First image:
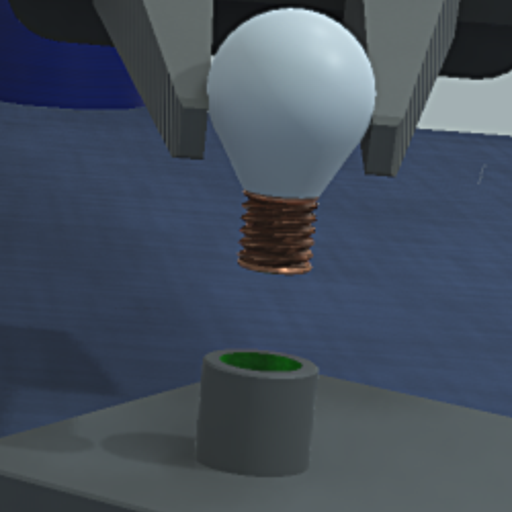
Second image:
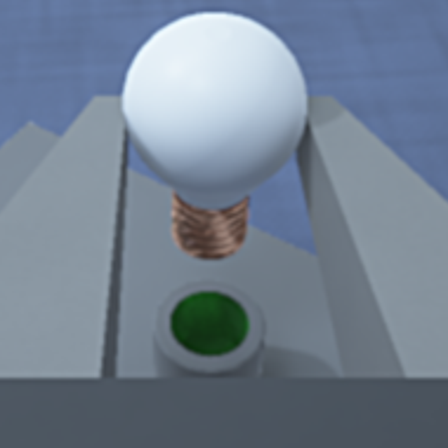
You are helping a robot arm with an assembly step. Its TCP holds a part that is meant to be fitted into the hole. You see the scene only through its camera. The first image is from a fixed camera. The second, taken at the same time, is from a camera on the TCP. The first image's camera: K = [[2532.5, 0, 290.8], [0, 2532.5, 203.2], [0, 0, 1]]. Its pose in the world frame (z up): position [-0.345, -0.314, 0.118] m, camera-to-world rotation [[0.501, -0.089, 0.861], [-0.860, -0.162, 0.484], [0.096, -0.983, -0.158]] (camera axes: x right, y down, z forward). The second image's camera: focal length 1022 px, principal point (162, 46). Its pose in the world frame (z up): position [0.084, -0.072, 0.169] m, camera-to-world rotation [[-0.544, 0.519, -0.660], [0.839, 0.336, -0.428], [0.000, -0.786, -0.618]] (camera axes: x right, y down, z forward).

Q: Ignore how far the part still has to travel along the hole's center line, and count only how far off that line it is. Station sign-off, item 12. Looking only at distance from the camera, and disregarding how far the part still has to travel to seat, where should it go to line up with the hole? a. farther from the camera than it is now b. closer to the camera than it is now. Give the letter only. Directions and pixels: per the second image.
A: b
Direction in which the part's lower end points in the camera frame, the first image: [-0.10, 0.98, 0.16]
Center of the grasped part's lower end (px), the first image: (274, 267)
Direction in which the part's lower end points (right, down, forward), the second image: [0.00, 0.79, 0.62]
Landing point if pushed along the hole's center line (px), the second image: (206, 298)
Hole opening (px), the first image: (261, 362)
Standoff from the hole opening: 16.1 mm
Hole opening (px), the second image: (209, 322)
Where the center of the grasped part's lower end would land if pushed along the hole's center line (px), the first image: (264, 369)
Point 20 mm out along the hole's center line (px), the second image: (213, 241)
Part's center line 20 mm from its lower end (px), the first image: (286, 139)
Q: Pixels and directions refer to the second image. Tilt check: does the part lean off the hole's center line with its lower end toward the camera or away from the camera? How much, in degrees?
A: 0°
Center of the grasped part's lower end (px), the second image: (209, 233)
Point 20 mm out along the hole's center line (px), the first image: (273, 237)
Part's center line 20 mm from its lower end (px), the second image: (213, 141)
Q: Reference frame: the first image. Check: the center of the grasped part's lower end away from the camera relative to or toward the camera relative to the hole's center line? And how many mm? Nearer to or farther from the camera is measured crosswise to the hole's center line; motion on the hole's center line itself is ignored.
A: 5.0 mm toward
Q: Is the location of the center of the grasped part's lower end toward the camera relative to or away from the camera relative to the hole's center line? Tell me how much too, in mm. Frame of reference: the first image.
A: 5.0 mm toward
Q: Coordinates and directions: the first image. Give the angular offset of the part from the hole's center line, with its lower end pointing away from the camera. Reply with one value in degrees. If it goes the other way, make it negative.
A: 0
